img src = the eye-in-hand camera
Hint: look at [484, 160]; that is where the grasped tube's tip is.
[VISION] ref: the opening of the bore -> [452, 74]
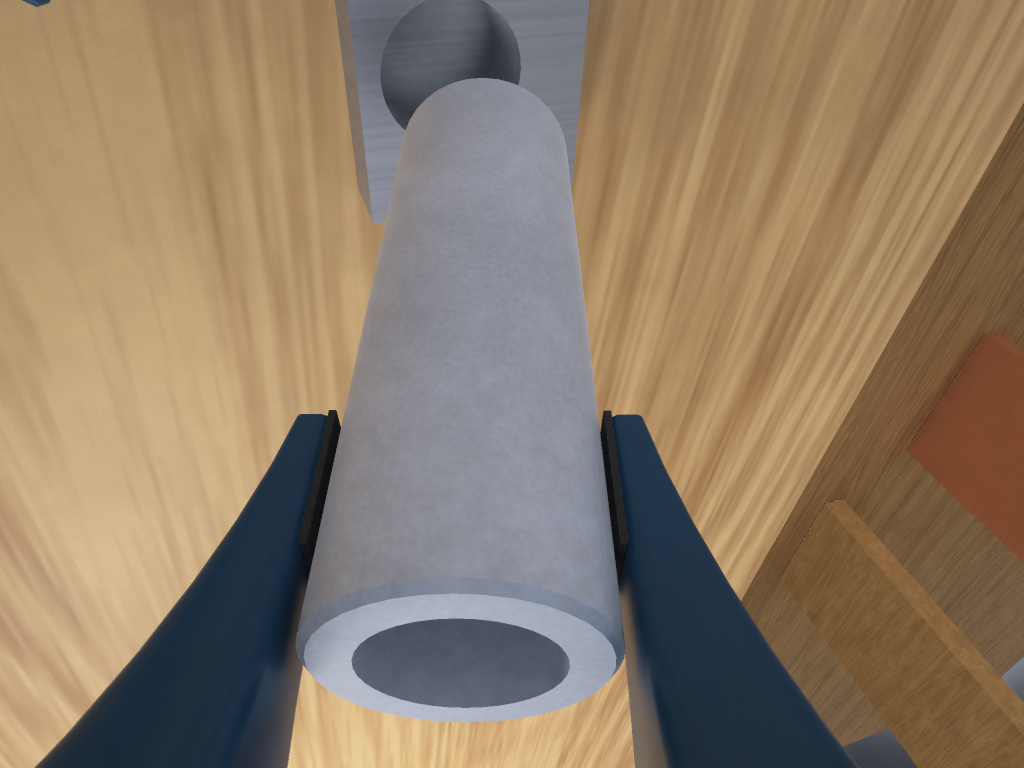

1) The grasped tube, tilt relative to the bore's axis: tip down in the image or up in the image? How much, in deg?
up, 3°
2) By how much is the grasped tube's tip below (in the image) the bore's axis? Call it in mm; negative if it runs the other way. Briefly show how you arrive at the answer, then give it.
Tip at [484, 160], bore at [452, 74]
Gap along the axis ≈ 38.6 mm
Pushed straight in, it lands at [434, 93]
Its miss has a component of 16.1 px down in the image
Scale that way ≈ 4.28 px/mm
Offset = 16.1 / 4.28 = 3.8 mm
Answer: 3.8
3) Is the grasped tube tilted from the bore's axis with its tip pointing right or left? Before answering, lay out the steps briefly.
Tip at [484, 160]
50 mm back along its center line: [477, 322]
If it were straight, that would be at [586, 296]
The difference has a component of 104.3 px left
At about 6.2 px/mm, that's 104.3 / 6.2 = 16.8 mm
Its tail end leans asin(16.8 / 50) = 20° that way, so its tip points right
Answer: right
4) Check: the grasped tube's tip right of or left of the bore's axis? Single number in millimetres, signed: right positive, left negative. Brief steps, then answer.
Tip at [484, 160], bore at [452, 74]
Gap along the axis ≈ 38.6 mm
Pushed straight in, it lands at [434, 93]
Its miss has a component of 19.6 px left
Scale that way ≈ 4.06 px/mm
Offset = 19.6 / 4.06 = 4.8 mm
Answer: -4.8
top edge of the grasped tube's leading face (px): [482, 78]
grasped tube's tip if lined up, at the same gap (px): [506, 139]
